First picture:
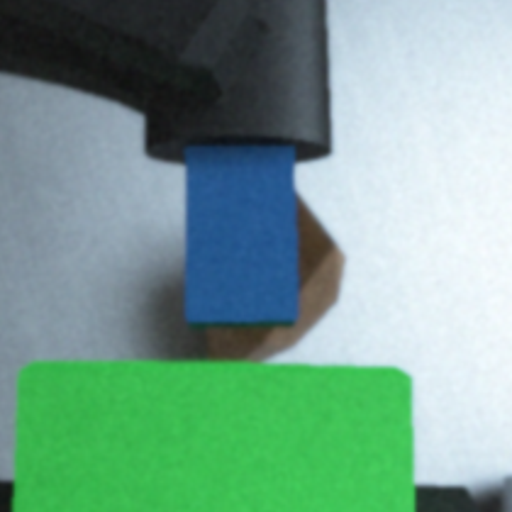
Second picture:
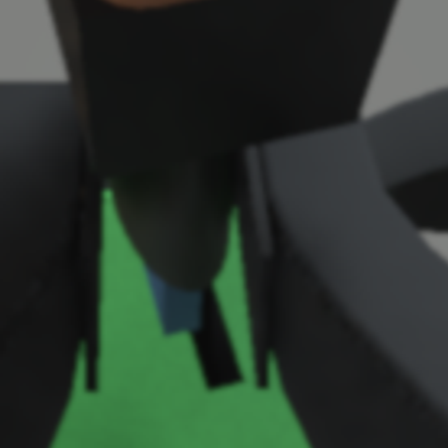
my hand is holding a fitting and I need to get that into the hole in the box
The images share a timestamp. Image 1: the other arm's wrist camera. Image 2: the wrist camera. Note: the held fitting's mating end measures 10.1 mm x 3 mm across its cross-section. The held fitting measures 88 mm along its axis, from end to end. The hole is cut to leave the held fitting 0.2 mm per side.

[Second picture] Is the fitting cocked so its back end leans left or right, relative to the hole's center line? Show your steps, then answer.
Tip at (165, 282)
30 mm back along its center line: (169, 95)
If it were straight, that would be at (154, 87)
The difference has a component of 14.7 px right
At about 14.65 px/mm, that's 14.7 / 14.65 = 1.0 mm
Its back end leans asin(1.0 / 30) = 2° that way, so its tip points left
Final answer: Right
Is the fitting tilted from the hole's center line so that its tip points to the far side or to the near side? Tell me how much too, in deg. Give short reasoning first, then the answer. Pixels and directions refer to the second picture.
If it were straight, the fitting would be seen about 26° from end-on
It's seen about 25° from end-on
Its back end leans 26 - 25 = 1° to the near side, so its tip points to the far side
Final answer: 1 deg to the far side
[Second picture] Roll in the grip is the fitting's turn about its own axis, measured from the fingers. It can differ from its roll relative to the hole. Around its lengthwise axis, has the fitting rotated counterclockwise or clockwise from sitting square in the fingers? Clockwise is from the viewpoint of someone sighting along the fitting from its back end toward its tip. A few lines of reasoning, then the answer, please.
Across its tip, its midline runs from (149, 286) to (181, 278)
Square in the fingers, that would run from (148, 282) to (182, 282)
So it's rolled about 14° counterclockwise
Final answer: Counterclockwise
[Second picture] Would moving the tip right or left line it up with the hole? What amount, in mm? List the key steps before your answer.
Tip at (165, 282), hole at (209, 333)
Gap along the axis ≈ 5.4 mm
Pushed straight in, it lands at (167, 309)
Its miss has a component of 41.3 px left
Scale that way ≈ 11.36 px/mm
Offset = 41.3 / 11.36 = 3.6 mm
Final answer: 3.6 mm right
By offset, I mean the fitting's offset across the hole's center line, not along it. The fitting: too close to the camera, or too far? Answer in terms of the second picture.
Too far
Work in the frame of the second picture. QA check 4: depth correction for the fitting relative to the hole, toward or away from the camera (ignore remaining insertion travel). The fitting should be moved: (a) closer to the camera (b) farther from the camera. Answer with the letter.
a
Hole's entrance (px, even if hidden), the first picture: (205, 376)
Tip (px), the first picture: (242, 324)
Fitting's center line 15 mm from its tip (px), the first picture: (239, 169)
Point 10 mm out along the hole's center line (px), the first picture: (206, 266)
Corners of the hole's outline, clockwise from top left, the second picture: (174, 286), (211, 277), (245, 382), (207, 392)
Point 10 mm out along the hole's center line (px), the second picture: (209, 283)
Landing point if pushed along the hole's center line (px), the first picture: (241, 383)
